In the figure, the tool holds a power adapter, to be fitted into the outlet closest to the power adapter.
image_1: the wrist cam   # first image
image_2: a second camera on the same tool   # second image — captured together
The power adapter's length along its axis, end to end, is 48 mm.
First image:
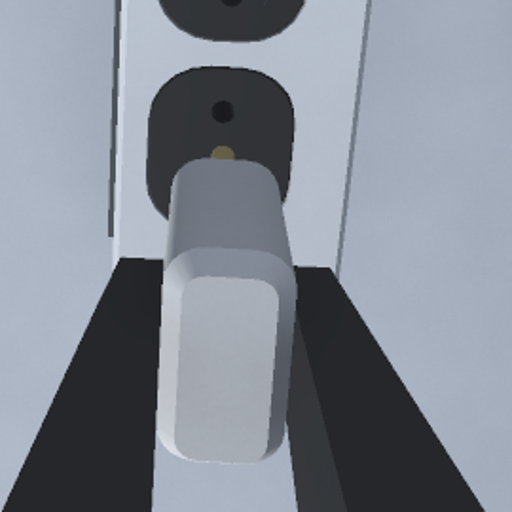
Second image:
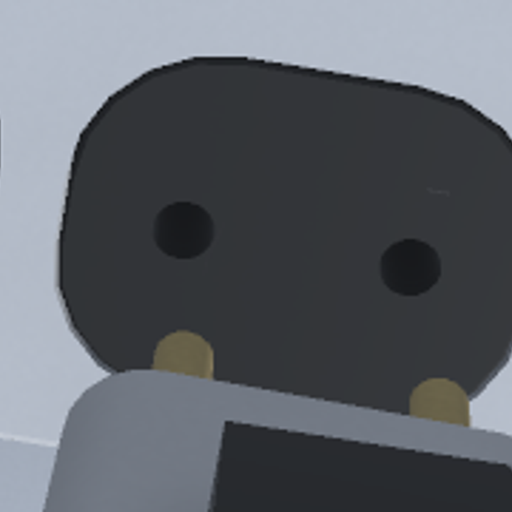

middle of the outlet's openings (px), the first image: (220, 152)
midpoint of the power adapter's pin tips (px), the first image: (219, 200)
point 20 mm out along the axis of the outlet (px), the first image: (224, 200)
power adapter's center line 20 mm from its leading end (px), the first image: (221, 257)
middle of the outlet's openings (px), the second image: (297, 249)
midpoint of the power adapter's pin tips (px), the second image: (311, 377)
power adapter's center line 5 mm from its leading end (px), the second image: (310, 414)
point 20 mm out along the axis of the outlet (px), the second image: (305, 373)
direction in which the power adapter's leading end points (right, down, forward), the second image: [0.08, -0.27, 0.96]
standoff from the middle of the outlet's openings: 0.0191 m
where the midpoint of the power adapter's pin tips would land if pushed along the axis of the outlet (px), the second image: (302, 258)
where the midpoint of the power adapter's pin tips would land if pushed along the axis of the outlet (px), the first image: (216, 154)
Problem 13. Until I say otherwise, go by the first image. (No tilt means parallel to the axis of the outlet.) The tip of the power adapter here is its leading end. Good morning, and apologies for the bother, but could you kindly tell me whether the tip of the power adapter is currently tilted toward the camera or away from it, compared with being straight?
Away
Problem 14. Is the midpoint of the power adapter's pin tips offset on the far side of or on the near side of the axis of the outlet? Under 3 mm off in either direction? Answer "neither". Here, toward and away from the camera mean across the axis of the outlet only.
neither
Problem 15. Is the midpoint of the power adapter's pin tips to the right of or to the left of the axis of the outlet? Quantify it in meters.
left, 0.0008 m
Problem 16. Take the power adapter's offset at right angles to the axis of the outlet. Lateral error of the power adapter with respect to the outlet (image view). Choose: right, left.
Left
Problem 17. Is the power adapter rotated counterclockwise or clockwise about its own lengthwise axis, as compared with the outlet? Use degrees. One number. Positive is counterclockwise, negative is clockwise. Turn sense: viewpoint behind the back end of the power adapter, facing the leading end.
0
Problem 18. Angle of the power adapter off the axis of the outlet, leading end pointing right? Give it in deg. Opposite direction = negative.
1
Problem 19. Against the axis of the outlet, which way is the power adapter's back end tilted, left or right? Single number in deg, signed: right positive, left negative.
-1
